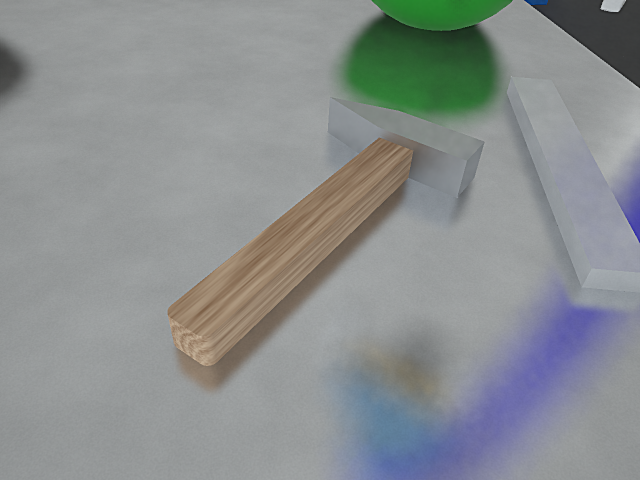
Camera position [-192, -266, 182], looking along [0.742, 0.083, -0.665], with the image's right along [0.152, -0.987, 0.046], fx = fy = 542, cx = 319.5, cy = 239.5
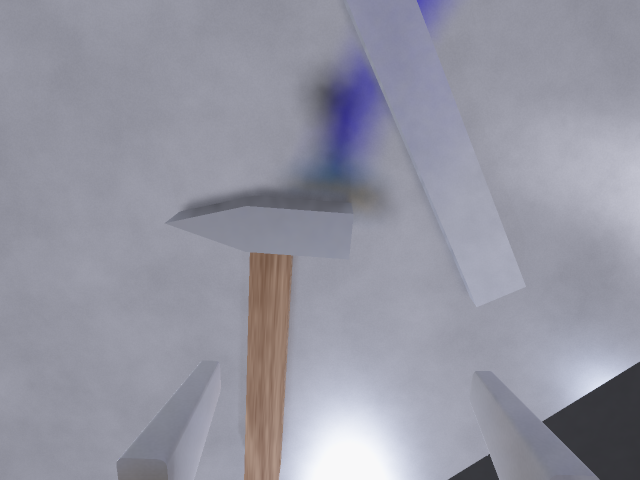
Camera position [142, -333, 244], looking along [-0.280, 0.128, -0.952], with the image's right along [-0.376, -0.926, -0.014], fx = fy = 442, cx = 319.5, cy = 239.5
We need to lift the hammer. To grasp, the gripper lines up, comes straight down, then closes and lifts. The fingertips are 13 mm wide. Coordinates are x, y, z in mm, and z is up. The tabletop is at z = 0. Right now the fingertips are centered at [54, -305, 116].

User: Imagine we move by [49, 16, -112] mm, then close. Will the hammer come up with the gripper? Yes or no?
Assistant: No

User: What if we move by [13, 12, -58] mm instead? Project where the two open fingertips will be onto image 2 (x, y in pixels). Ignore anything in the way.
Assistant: [214, 286] and [399, 293]

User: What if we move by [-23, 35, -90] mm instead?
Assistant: [218, 331] and [371, 336]

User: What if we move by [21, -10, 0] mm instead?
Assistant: [219, 315] and [481, 325]

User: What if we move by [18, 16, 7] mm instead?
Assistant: [146, 359] and [413, 369]

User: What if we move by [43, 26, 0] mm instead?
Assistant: [87, 293] and [353, 303]

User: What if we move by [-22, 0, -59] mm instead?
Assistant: [268, 337] and [445, 344]

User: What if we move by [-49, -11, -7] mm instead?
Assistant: [306, 458] and [528, 466]

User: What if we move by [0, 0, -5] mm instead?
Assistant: [223, 367] and [466, 376]
